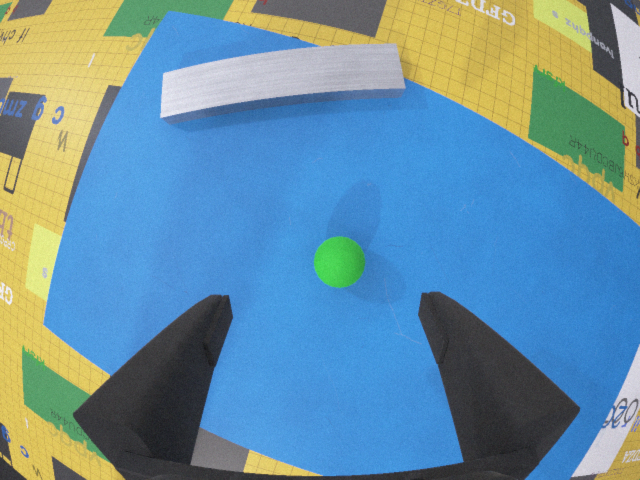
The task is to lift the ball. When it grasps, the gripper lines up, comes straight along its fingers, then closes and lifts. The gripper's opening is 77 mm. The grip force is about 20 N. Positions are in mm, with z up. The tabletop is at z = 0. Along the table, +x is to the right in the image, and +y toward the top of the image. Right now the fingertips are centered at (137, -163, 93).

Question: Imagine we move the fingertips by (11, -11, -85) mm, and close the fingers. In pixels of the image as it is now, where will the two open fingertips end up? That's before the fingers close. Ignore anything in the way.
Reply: (283, 298) and (398, 296)

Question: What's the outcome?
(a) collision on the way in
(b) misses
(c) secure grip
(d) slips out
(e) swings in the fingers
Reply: b

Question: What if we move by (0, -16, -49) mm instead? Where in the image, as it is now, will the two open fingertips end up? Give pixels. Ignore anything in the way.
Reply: (256, 318) and (393, 316)

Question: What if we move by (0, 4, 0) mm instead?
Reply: (231, 295) and (419, 292)

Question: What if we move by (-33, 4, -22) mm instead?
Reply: (180, 286) and (337, 287)

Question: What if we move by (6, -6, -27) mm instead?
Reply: (258, 308) and (415, 306)

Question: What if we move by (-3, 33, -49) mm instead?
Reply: (249, 230) and (389, 228)

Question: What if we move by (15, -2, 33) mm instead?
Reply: (248, 334) and (488, 325)

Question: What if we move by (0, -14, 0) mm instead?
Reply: (233, 337) and (418, 335)

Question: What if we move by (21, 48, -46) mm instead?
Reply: (292, 201) and (432, 200)
